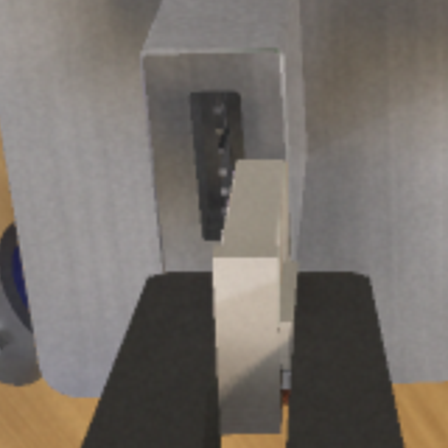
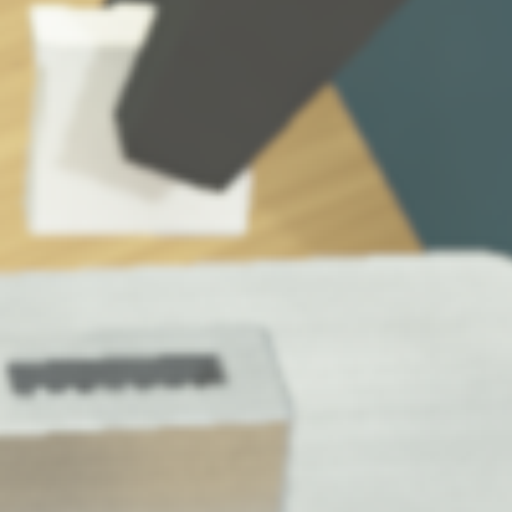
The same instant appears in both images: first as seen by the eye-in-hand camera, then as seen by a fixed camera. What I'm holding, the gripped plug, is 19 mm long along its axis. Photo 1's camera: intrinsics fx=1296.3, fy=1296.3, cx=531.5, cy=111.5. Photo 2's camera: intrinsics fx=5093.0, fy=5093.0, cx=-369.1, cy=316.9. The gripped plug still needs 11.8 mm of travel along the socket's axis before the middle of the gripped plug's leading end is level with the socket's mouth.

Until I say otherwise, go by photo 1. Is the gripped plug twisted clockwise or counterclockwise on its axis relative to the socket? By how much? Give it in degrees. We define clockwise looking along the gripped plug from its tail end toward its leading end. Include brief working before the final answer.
Across its leading end, its midline runs from (238, 235) to (289, 235)
Matched to the socket, that would run from (238, 236) to (288, 234)
So it's rolled about 2° clockwise
Answer: clockwise, 2 degrees

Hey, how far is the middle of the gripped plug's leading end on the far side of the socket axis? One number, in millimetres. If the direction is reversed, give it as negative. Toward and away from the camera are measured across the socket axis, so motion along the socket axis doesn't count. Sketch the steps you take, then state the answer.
Photo 1: leading end at (263, 235), socket at (220, 168)
Photo 2: leading end at (133, 220), socket at (116, 374)
Let g be the gap along the axis, d the offset away from photo 1's camera, and s the offset to the right in photo 1
s ≈ 5.6 mm
In photo 1 it looks 5.8 mm out along the axis: 0.48 g + 0.88 d - 0.04 s = 5.8
In photo 2 it looks 12.9 mm out along the axis: 0.84 g - 0.01 d + 0.55 s = 12.9
Solving: g = 11.7 mm, d = 0.5 mm
Answer: 0.5
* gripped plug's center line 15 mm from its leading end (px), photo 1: (251, 325)
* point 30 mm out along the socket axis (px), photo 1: (185, 328)
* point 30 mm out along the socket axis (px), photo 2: (135, 62)
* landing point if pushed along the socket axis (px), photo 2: (125, 338)
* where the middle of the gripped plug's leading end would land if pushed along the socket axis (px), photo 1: (271, 180)

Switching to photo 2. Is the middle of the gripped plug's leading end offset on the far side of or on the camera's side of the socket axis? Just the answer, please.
far side

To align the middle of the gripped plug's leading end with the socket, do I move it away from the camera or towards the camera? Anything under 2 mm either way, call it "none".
towards
